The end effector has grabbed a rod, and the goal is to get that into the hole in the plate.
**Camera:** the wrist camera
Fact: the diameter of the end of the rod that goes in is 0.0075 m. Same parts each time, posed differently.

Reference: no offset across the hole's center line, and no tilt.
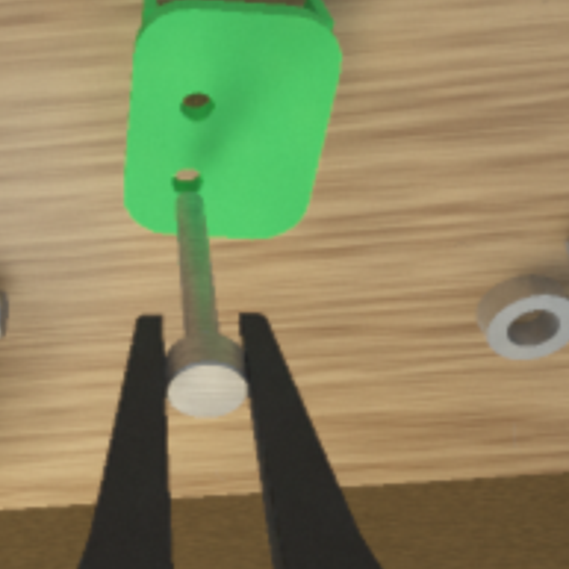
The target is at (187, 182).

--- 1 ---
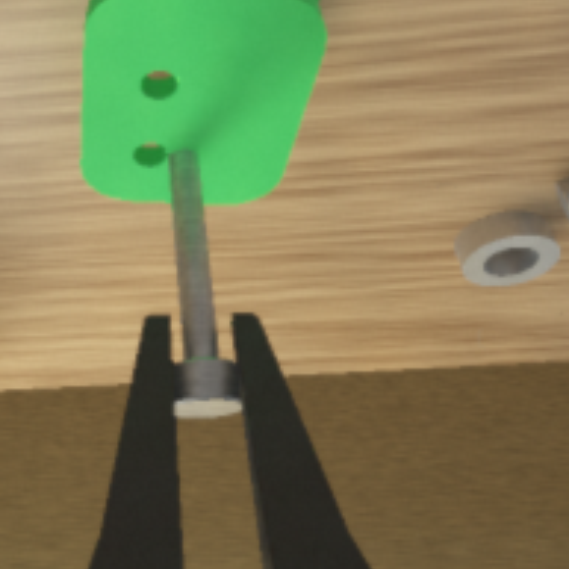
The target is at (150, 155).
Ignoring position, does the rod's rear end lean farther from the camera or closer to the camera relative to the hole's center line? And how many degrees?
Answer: 10° farther
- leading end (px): (183, 157)
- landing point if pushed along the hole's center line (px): (182, 154)

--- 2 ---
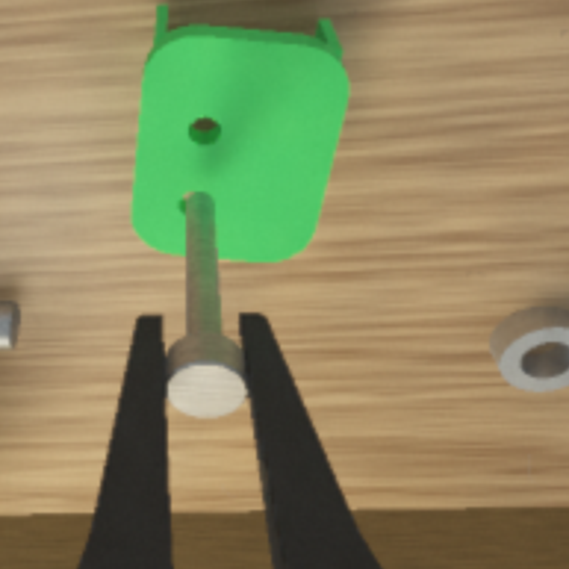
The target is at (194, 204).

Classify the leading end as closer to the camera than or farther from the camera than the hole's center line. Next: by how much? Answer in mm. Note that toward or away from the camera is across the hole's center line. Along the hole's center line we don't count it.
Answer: 6.2 mm closer

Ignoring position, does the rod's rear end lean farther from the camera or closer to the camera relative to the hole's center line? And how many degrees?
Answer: 0°
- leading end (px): (200, 203)
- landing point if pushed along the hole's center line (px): (199, 186)

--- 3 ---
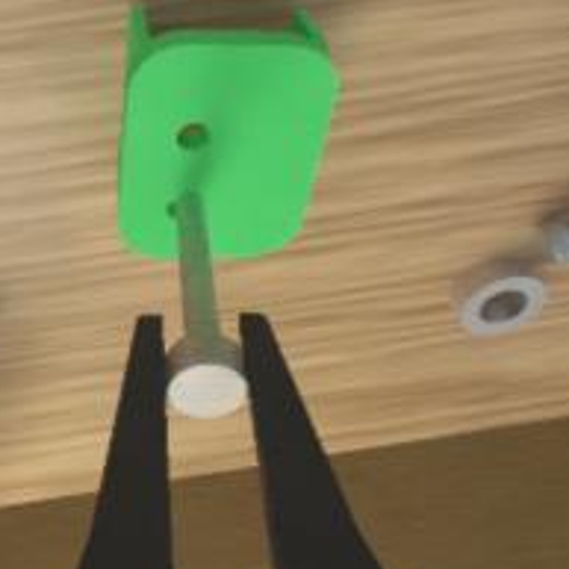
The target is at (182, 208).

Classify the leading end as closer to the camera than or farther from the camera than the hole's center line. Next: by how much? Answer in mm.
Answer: 4.5 mm closer

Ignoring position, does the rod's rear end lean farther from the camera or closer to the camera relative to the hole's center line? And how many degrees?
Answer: 6° closer
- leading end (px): (189, 202)
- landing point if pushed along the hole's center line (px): (187, 194)

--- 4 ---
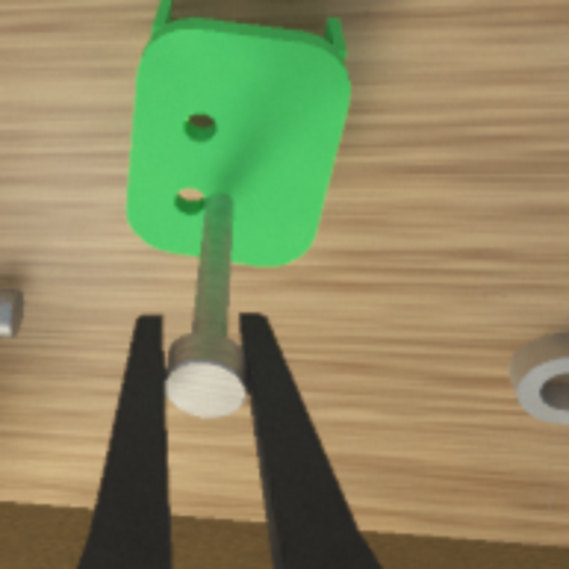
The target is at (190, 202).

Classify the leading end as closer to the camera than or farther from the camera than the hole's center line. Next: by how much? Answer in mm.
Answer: 3.4 mm closer

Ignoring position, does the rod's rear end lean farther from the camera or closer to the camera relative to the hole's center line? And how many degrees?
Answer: 0°
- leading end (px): (219, 204)
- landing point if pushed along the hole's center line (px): (220, 195)

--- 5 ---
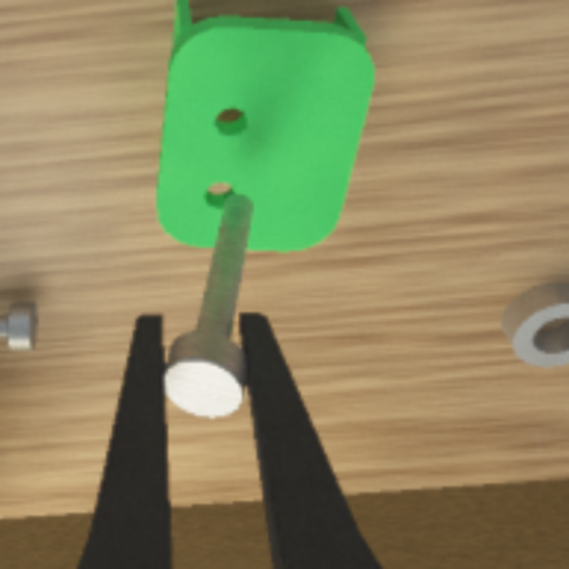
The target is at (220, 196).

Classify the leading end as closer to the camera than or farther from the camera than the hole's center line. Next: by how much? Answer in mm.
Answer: 3.9 mm closer
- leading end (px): (239, 205)
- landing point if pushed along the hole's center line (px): (234, 182)

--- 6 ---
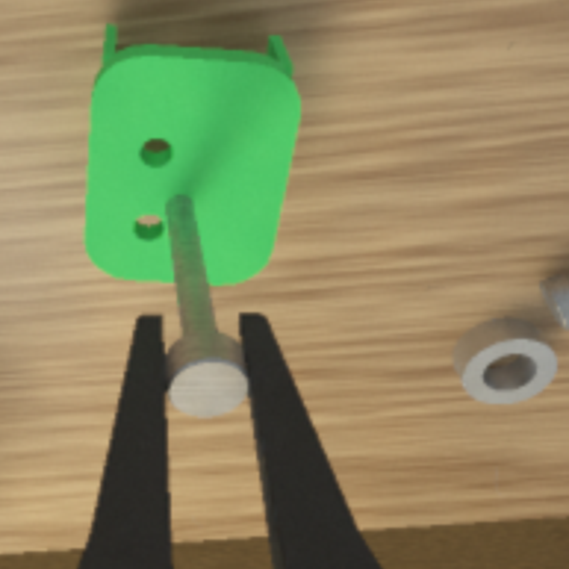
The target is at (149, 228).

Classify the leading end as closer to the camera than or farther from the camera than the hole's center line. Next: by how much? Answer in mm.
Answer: 7.3 mm closer

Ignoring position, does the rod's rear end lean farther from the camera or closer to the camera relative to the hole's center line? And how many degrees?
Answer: 0°
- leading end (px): (179, 206)
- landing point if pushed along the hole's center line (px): (179, 204)

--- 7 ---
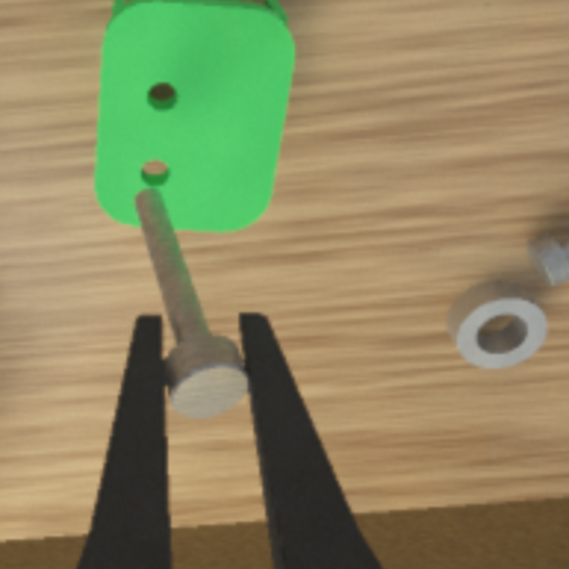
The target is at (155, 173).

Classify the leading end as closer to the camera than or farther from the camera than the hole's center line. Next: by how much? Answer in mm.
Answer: 3.7 mm closer

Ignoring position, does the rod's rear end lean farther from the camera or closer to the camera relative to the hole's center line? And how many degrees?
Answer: 9° farther
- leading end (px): (148, 199)
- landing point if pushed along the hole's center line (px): (147, 161)
